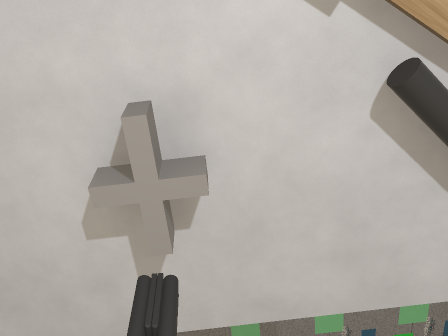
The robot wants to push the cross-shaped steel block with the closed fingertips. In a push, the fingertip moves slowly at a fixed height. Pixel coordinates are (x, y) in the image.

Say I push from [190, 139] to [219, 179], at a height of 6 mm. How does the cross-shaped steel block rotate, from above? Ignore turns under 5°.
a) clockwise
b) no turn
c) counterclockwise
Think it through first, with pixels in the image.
In the image, it goes mostly down.
The center of mass is at [151, 180]. Projected to the push's height, it's at [152, 174].
The push's line passes right of the center of mass.
Pushing down, right of the center of mass, turns it clockwise.
Answer: a
